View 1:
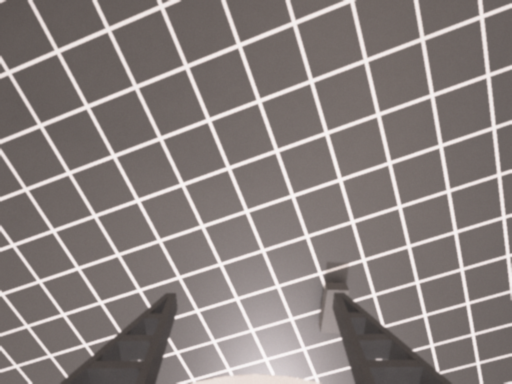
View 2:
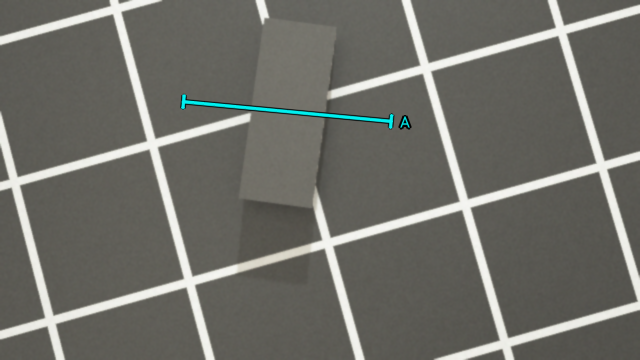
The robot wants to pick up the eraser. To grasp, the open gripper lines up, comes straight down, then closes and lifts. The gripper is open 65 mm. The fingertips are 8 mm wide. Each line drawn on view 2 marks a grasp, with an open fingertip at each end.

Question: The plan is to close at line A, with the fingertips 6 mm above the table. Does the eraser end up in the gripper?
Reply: Yes
